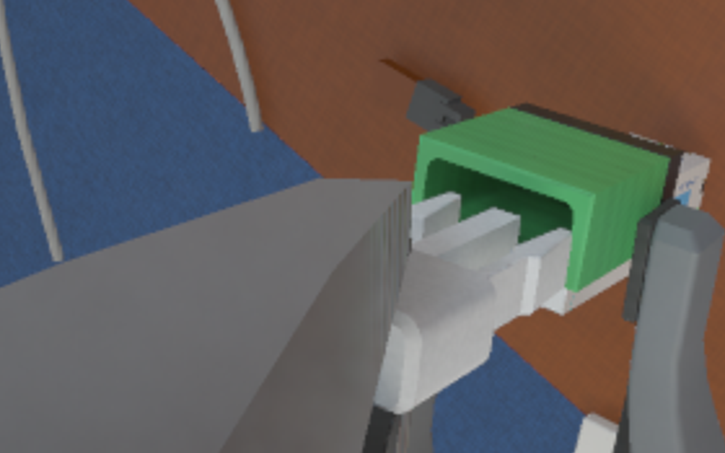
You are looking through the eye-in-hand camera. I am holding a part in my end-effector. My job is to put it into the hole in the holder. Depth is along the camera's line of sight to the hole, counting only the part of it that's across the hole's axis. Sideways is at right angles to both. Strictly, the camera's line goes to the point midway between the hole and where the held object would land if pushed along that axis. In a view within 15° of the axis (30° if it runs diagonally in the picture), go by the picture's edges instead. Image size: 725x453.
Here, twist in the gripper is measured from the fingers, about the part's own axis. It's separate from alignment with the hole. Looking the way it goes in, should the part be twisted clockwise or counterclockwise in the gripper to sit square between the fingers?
It should be twisted counterclockwise in the gripper.
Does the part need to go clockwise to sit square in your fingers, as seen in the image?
No
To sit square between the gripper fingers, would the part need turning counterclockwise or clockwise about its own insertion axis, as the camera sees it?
Counterclockwise
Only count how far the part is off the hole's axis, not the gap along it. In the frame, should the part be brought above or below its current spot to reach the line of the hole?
Above
